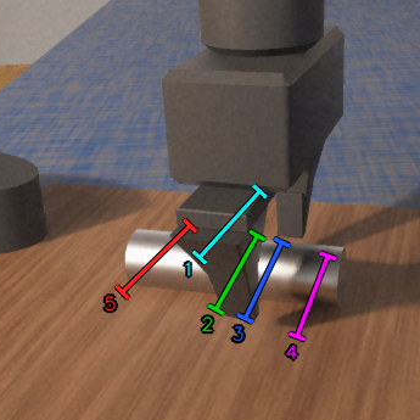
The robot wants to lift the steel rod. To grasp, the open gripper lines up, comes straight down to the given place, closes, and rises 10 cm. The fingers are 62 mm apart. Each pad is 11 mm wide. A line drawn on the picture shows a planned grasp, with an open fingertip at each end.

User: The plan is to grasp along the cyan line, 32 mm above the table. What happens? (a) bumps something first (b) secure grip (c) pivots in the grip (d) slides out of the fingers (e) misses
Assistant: e
